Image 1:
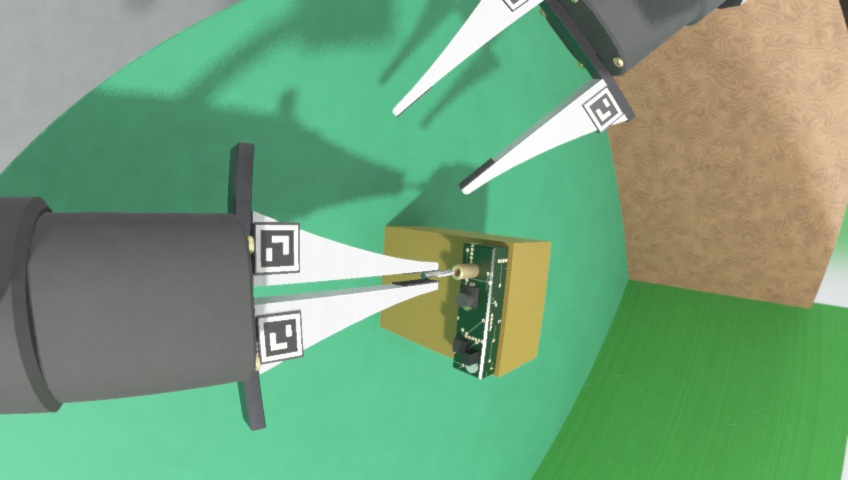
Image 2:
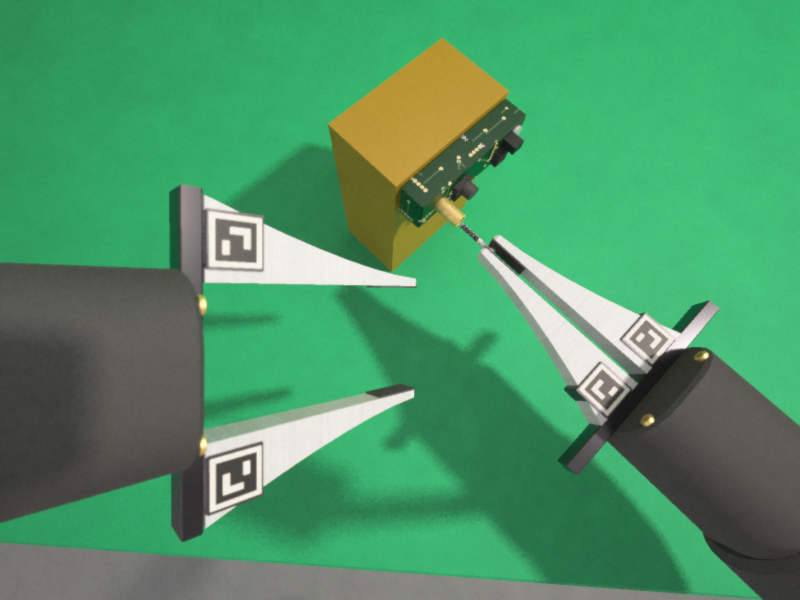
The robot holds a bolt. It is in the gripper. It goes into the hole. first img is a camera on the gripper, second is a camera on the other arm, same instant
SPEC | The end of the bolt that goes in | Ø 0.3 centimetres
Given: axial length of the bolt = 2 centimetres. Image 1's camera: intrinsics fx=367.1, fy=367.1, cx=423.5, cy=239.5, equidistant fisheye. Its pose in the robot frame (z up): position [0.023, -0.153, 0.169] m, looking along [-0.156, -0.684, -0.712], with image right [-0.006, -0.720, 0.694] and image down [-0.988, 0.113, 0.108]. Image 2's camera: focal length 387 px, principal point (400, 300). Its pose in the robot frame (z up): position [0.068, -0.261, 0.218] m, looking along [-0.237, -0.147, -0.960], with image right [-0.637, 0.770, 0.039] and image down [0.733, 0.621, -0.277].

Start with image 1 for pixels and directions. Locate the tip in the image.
(452, 272)

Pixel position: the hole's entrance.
(456, 272)

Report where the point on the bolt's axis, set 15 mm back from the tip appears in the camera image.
(431, 274)

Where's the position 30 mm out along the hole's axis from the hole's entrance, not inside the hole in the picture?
(412, 277)

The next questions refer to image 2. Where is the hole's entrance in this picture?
(460, 221)

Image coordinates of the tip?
(461, 225)

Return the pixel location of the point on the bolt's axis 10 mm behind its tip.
(477, 239)

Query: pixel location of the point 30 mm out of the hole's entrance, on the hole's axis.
(507, 263)

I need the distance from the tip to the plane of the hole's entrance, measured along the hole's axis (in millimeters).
1.4

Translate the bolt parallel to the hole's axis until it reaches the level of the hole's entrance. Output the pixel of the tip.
(459, 223)

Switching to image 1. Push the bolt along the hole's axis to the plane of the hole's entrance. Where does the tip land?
(453, 271)

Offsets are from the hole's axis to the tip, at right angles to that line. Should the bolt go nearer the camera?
Yes

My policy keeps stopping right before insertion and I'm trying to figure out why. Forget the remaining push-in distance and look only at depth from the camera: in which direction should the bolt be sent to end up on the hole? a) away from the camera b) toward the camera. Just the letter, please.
b

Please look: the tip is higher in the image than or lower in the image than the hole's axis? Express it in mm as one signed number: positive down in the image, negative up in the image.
-0.4

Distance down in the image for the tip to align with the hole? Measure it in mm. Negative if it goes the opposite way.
+0.4
